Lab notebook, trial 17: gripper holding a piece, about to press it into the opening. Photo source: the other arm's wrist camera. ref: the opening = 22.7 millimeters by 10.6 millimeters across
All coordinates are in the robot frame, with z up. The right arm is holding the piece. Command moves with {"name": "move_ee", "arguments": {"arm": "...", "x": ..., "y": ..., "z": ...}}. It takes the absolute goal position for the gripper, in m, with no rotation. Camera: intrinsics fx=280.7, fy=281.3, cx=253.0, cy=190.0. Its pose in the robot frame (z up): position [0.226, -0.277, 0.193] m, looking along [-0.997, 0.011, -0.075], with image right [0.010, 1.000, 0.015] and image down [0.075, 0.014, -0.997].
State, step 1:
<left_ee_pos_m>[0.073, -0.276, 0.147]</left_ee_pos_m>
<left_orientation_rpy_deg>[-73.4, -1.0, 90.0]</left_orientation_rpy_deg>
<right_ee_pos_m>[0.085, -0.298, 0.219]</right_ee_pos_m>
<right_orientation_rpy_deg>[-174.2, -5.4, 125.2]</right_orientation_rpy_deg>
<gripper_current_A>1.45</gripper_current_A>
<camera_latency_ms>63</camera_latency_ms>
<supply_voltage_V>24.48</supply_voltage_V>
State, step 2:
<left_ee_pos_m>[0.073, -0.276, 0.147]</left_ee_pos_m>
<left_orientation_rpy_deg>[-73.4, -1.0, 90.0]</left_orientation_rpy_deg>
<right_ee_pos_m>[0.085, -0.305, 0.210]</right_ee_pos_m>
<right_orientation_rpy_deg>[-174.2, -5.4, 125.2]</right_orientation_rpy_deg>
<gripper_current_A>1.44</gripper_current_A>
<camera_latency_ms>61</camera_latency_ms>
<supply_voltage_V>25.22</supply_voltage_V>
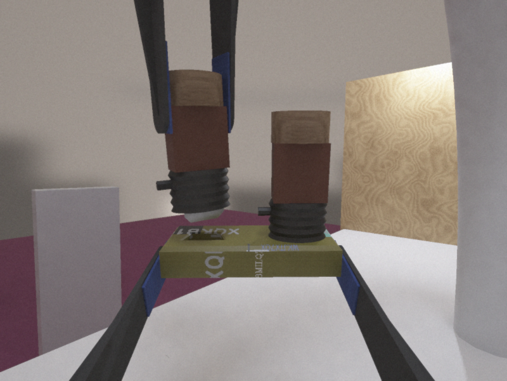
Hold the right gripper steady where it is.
{"name": "move_ee", "arguments": {"arm": "right", "x": 0.085, "y": -0.305, "z": 0.210}}
